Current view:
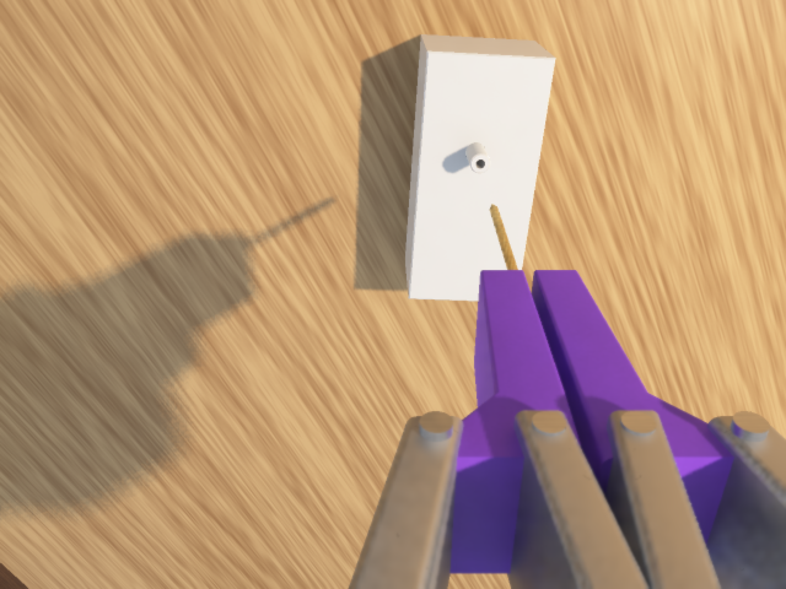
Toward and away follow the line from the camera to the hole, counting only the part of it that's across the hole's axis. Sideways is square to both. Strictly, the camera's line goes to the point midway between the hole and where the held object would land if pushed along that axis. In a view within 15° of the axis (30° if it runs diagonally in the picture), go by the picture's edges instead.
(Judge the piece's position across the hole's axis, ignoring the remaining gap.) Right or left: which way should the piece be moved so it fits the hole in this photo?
right

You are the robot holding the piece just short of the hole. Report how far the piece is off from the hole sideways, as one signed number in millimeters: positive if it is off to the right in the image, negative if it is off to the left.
-1.2 mm

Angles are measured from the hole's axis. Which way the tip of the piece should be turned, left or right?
It should be turned to the left.

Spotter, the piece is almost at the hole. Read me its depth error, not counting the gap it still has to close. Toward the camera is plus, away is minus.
-2.1 mm
